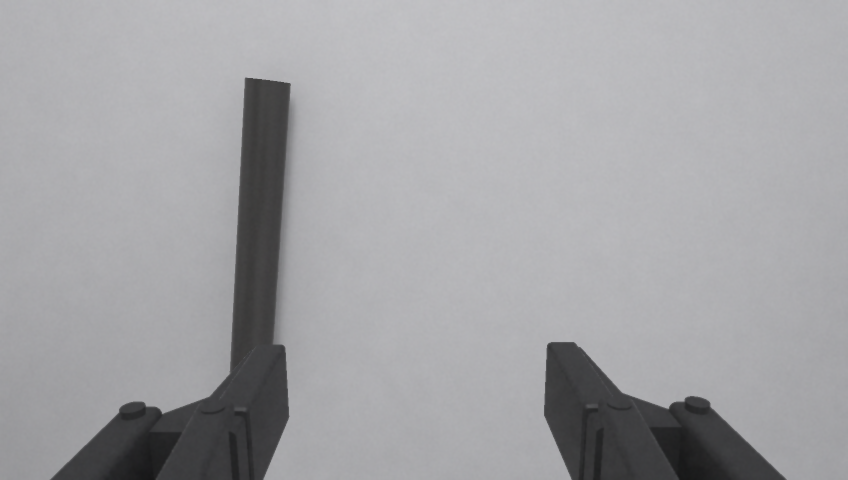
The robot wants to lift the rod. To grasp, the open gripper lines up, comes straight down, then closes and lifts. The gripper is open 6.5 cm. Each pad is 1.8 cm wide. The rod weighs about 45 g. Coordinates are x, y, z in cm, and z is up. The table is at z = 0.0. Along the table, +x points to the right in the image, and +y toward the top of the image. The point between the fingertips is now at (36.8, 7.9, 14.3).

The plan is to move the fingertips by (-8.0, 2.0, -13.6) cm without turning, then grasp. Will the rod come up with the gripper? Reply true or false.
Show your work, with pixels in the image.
Open fingertips: (175, 214) and (314, 213)
Their height above the table: 0.7 cm
Way in: clear.
The fingers overlap it by 1.3 cm from their tips.
Width at the pads: 1.9 cm
Once gripped, the pads press on it head-on.
Weight: about 45 g
Center of mass: (257, 257), 2.0 cm horizontally from the middle of where it's gripped
The pads can hold that.
Answer: true
